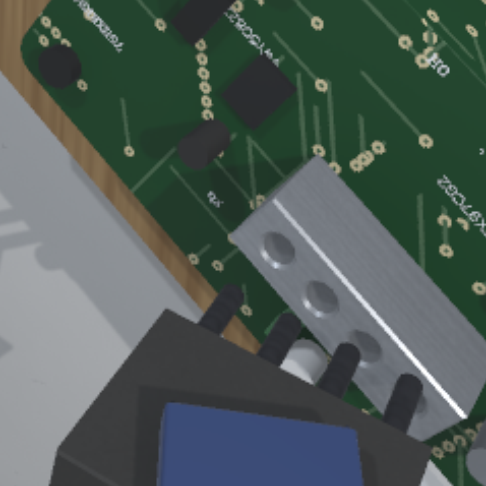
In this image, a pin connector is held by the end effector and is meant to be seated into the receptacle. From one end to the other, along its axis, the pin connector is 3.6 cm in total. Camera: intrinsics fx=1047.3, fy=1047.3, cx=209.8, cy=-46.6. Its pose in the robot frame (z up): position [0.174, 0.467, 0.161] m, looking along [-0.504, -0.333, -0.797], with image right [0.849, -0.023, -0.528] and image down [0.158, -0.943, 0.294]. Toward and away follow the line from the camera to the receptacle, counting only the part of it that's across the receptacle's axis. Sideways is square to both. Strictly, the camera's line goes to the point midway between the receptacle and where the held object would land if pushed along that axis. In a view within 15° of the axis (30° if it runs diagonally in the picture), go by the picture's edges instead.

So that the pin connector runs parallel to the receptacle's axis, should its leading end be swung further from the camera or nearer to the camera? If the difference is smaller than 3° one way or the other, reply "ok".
Nearer
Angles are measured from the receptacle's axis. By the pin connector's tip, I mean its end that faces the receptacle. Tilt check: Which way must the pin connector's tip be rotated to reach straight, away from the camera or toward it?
The tip must be rotated 4° toward the camera.
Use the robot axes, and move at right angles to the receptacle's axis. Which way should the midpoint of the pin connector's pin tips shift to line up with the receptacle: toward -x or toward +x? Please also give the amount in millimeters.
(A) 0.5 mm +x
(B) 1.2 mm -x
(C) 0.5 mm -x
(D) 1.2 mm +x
D
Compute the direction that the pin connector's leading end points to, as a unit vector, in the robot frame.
[-0.12, -0.02, -0.99]
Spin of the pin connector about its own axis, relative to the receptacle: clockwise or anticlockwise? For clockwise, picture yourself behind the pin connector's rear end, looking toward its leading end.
Anticlockwise
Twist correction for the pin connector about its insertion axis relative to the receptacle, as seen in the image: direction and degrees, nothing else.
clockwise 26°
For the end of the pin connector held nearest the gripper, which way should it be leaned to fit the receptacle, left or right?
left
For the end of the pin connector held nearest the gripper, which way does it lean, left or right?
right
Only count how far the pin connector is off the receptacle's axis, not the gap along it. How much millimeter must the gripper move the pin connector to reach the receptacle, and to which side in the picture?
1.1 mm to the right
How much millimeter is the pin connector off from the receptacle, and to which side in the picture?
1.1 mm to the left
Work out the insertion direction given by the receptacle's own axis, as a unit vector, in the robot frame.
[0.00, 0.00, -1.00]
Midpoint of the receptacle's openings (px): [341, 324]
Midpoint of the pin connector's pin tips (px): [319, 338]
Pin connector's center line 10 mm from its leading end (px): [290, 390]
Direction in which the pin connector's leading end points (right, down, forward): [0.42, -0.30, 0.86]
